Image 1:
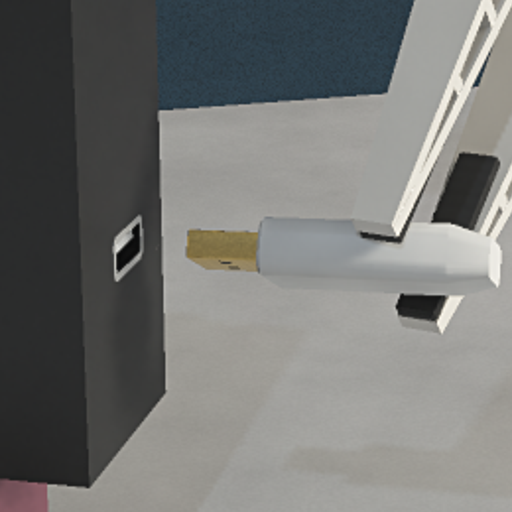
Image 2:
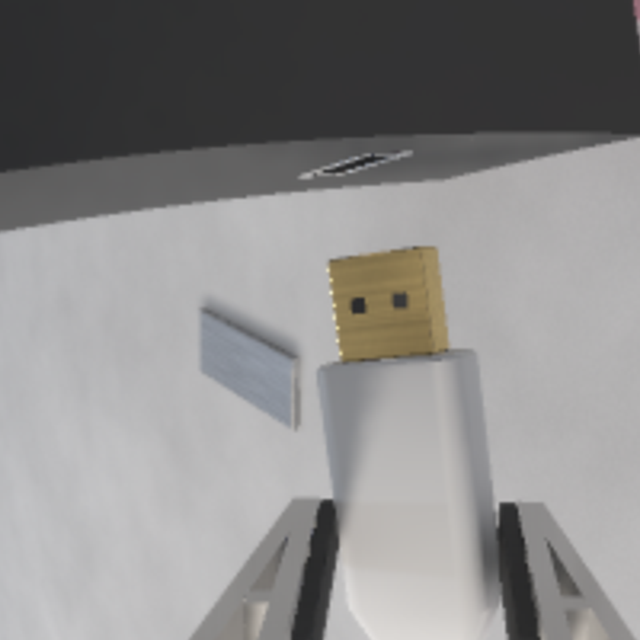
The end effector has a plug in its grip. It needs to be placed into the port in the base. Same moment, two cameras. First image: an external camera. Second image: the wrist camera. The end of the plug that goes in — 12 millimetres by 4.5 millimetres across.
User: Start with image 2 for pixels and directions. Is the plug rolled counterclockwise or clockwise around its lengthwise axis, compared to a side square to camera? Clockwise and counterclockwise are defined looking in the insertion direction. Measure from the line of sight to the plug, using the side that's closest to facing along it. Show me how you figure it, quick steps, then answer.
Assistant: Across its tip, its midline runs from (335, 259) to (429, 245)
Square to the camera, that would run from (328, 259) to (434, 246)
So it's rolled about 27° counterclockwise
Answer: Counterclockwise

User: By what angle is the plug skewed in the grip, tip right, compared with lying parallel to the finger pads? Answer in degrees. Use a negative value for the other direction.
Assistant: -8

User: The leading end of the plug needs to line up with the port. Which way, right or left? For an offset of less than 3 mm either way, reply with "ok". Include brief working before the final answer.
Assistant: Tip at (381, 252), port at (354, 164)
Gap along the axis ≈ 10.6 mm
Pushed straight in, it lands at (367, 161)
Its miss has a component of 13.7 px right
Scale that way ≈ 8.87 px/mm
Offset = 13.7 / 8.87 = 1.5 mm
Answer: ok

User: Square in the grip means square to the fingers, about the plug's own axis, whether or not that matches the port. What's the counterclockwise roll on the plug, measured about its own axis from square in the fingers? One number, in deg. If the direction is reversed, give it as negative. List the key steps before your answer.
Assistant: Across its tip, its midline runs from (335, 259) to (429, 245)
Square in the fingers, that would run from (328, 259) to (434, 246)
So it's rolled about 25° counterclockwise
Answer: 25

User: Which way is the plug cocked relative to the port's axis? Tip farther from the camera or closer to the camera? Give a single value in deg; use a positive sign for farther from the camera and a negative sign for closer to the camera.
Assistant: 1

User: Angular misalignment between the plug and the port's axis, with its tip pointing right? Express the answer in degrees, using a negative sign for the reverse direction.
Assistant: 1

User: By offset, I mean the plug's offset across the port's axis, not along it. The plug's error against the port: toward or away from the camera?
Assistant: Toward

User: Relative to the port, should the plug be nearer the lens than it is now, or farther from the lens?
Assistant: Farther

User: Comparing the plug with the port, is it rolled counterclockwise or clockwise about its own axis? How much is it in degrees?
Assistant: 27° clockwise
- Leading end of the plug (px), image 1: (196, 249)
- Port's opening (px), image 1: (128, 247)
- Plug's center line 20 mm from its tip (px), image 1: (320, 255)
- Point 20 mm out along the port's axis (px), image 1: (250, 256)
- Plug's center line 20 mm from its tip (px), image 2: (403, 425)
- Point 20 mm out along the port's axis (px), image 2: (380, 334)
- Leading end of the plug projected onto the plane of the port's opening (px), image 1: (132, 245)
